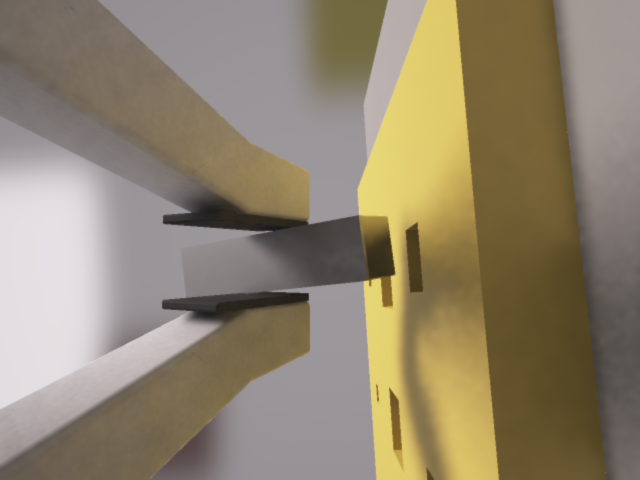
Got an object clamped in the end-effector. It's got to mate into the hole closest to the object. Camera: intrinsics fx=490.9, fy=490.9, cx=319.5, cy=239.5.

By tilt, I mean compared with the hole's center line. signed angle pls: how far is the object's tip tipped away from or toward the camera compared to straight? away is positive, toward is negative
-33°
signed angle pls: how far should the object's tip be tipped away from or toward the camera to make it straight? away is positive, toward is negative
+33°
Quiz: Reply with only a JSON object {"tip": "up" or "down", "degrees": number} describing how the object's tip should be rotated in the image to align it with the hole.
{"tip": "down", "degrees": 4}
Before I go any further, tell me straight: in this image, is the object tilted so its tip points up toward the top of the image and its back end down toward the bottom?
Yes
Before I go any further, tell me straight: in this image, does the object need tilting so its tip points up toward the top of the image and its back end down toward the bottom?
No
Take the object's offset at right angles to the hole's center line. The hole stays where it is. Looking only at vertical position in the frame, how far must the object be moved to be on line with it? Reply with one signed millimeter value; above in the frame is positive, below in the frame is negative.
-2.5 mm
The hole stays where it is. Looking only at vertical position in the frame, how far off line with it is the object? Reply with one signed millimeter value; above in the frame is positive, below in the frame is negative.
+2.5 mm
